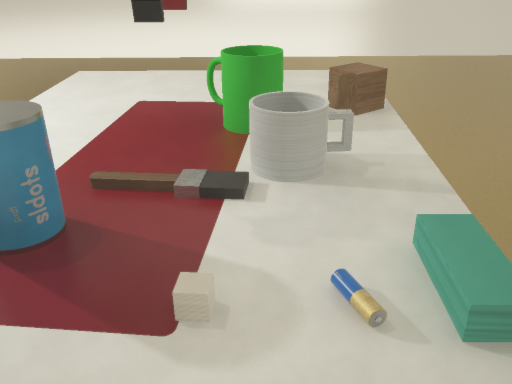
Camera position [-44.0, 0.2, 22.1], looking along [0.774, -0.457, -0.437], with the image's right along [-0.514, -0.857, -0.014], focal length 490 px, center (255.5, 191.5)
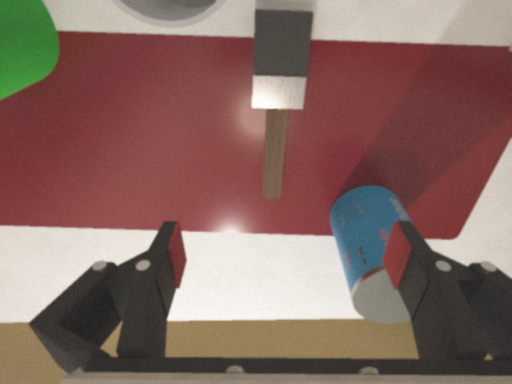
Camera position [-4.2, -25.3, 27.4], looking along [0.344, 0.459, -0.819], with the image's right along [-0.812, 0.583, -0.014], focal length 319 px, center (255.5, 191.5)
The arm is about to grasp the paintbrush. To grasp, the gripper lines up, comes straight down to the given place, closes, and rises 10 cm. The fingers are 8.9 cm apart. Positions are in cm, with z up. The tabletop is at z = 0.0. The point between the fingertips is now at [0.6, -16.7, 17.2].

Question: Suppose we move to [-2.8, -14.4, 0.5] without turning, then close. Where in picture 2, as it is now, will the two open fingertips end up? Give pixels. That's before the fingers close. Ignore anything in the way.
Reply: [269, 105] and [373, 105]

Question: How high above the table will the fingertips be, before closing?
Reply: 0.5 cm

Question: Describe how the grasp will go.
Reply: A finger hits the paintbrush on the way in.

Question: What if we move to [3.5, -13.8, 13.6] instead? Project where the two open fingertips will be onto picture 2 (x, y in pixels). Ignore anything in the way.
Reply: [193, 248] and [341, 248]

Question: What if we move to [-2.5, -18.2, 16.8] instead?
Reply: [218, 178] and [446, 178]

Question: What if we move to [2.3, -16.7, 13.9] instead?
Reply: [173, 211] and [338, 211]

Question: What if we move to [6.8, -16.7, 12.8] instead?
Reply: [124, 233] and [268, 233]
